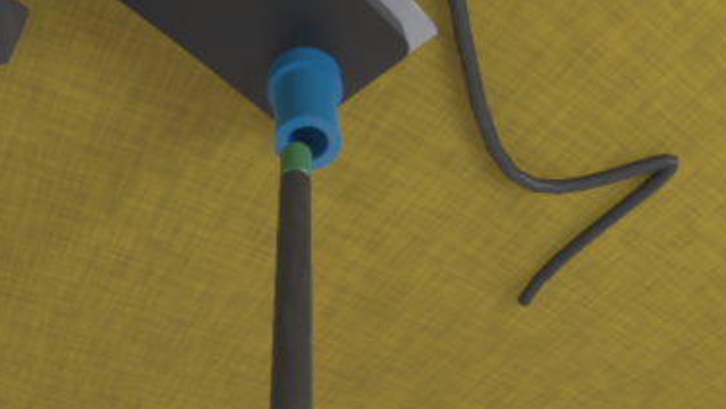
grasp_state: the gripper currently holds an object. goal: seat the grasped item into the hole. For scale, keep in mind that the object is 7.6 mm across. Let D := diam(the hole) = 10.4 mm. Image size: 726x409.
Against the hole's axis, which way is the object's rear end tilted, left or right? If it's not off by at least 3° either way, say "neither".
neither
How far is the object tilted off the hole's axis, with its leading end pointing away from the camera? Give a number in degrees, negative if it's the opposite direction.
0
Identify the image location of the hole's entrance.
[307, 143]
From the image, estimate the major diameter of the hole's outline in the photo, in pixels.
41
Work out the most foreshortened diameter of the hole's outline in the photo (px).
33
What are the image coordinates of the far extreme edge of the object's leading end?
[296, 161]
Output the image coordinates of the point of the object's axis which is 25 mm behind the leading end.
[294, 212]
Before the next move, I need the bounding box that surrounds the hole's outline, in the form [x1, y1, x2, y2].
[287, 127, 327, 160]
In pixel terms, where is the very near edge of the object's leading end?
[295, 143]
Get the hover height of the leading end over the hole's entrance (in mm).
4.5
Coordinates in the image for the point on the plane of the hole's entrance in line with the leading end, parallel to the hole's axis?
[295, 143]
